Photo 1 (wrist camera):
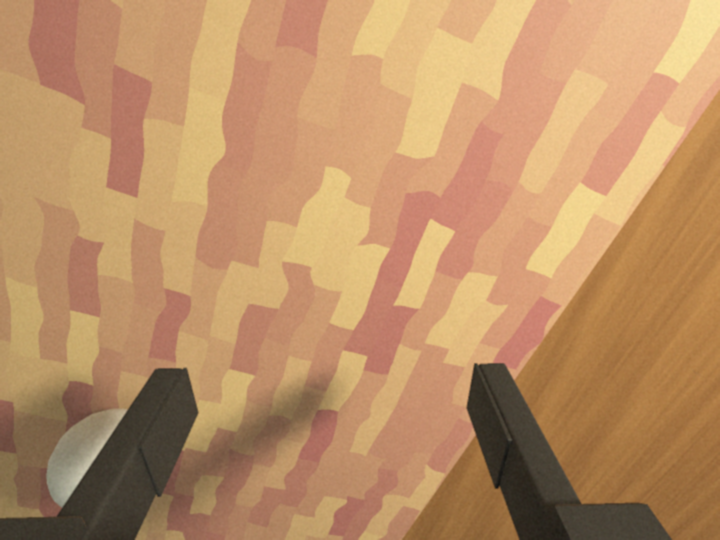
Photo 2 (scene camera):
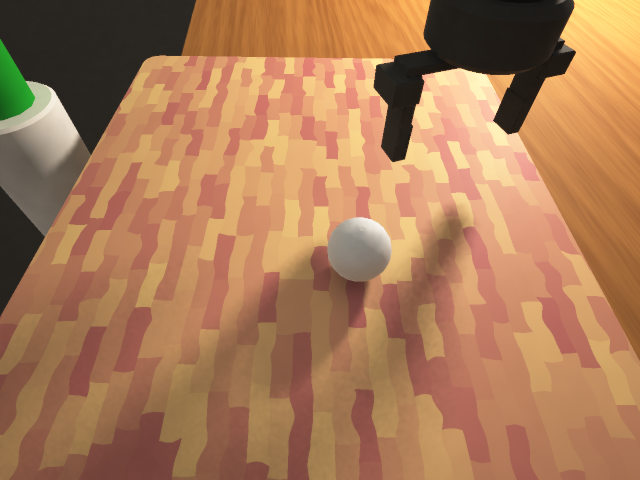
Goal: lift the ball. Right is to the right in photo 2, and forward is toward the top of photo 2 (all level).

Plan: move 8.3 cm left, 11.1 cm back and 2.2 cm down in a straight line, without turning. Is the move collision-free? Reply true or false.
false
